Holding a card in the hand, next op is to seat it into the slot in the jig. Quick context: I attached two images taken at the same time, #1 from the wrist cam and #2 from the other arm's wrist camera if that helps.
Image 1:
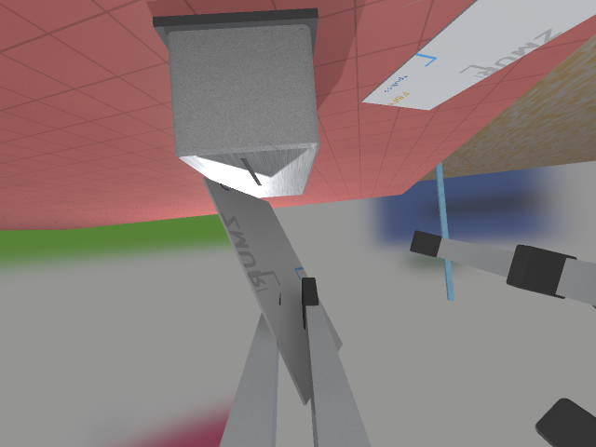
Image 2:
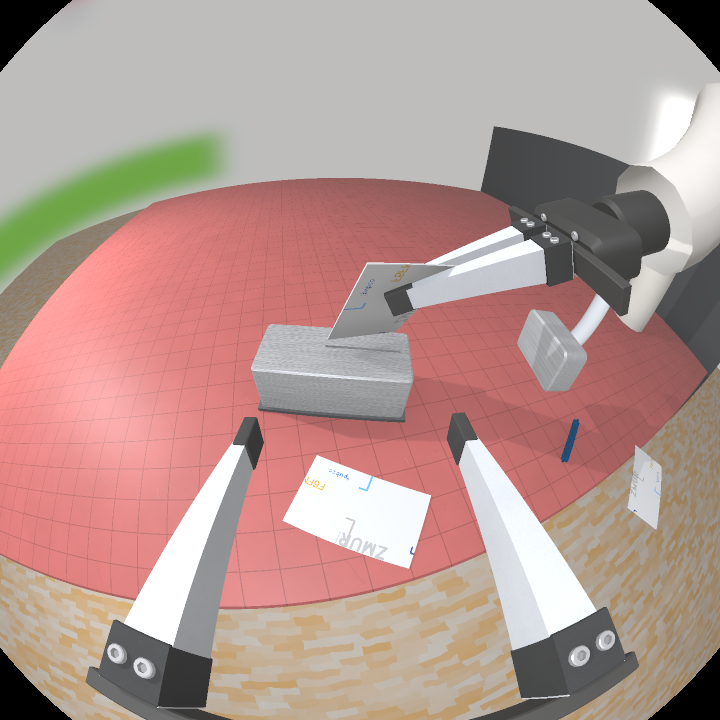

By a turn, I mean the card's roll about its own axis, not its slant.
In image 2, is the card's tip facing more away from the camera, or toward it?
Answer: Away
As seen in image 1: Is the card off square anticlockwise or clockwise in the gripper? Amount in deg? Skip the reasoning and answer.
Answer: Anticlockwise, 26°
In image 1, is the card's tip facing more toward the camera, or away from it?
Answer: Away
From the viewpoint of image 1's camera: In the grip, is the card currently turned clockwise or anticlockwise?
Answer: Anticlockwise
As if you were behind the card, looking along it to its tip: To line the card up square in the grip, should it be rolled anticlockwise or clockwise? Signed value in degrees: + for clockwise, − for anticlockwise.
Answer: +26
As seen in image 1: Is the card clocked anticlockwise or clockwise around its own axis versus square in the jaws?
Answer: Anticlockwise
